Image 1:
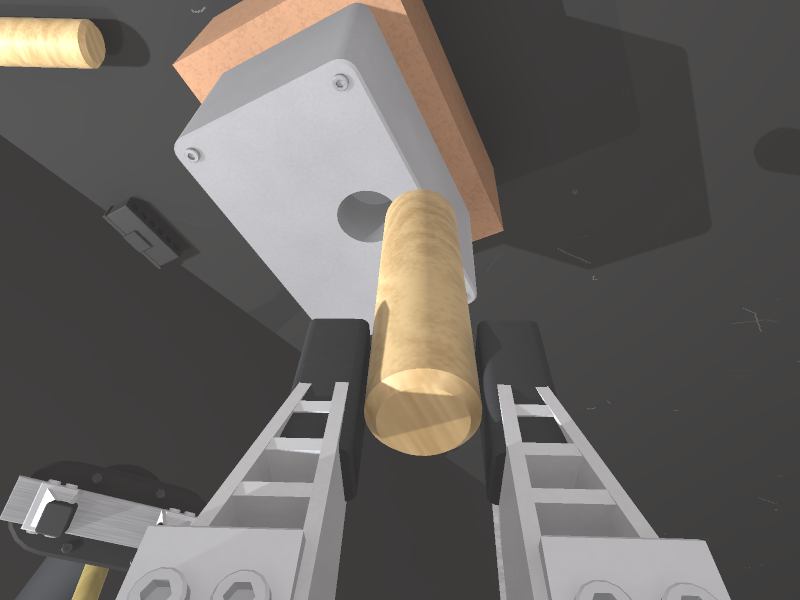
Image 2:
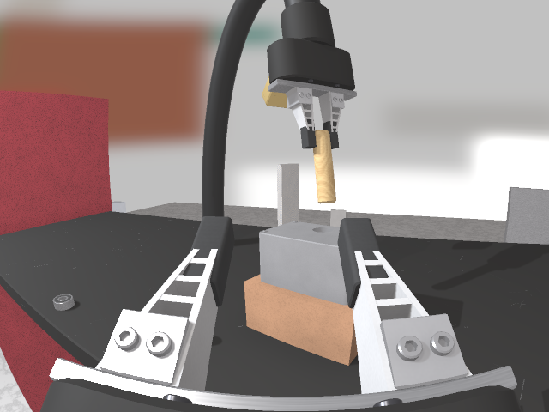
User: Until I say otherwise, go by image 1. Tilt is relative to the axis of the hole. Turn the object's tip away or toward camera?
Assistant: toward
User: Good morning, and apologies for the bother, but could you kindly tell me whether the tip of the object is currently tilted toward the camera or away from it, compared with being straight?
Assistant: Away
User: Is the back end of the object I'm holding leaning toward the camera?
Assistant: Yes.
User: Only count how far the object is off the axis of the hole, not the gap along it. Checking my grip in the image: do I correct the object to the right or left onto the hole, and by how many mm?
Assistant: Left, 15.2 mm
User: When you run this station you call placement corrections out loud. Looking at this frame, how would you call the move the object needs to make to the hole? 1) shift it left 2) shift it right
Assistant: 1
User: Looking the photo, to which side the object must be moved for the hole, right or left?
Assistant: Left
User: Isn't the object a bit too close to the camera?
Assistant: Yes
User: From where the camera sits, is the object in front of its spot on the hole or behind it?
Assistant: in front
